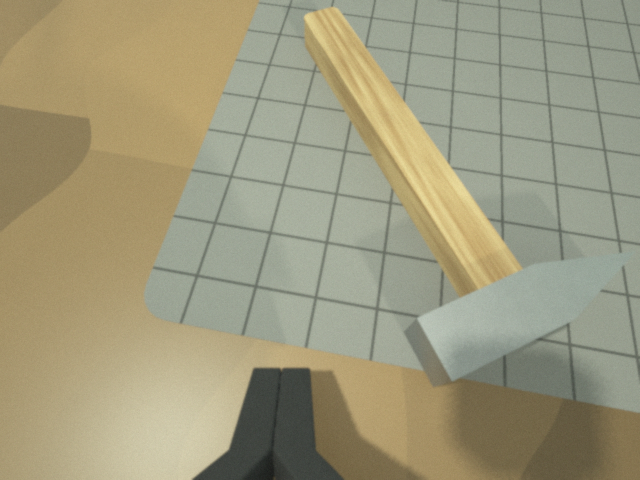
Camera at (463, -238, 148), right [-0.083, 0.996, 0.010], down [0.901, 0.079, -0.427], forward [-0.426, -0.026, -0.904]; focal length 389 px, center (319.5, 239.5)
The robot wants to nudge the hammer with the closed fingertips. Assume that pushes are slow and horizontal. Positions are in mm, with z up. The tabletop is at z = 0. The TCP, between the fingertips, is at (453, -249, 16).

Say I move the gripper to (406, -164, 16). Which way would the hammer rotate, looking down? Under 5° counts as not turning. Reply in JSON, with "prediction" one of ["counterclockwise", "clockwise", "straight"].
{"prediction": "straight"}

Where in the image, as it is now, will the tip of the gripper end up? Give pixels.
(530, 269)

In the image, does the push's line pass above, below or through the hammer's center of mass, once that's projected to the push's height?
Through it
